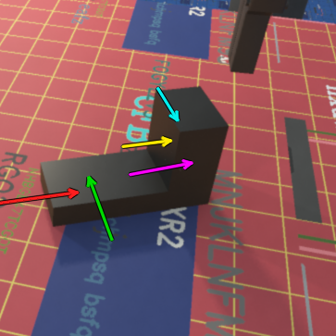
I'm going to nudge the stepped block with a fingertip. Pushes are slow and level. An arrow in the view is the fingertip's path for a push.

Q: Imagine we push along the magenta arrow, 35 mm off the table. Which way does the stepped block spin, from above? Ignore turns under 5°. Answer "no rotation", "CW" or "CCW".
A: CCW
